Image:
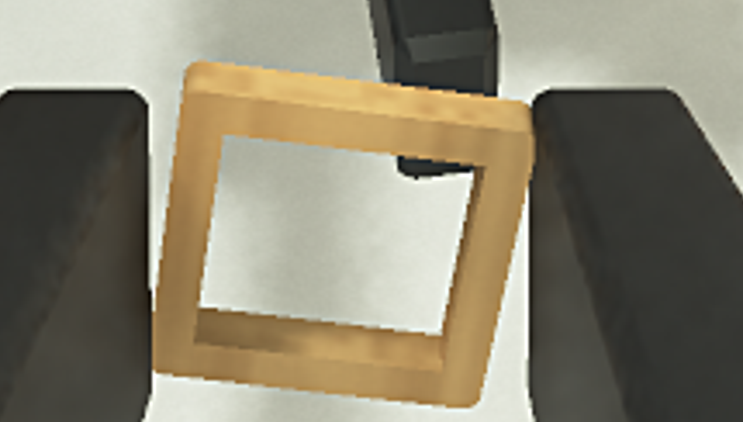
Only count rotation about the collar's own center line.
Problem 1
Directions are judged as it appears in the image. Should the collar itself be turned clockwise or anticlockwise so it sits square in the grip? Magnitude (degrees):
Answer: 9 deg anticlockwise
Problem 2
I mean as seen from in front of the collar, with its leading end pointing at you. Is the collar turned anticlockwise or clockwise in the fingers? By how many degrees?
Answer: 9 deg anticlockwise
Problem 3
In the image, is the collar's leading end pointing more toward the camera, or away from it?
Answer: away
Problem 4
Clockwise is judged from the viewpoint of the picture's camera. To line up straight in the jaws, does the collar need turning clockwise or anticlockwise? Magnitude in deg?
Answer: 9 deg anticlockwise
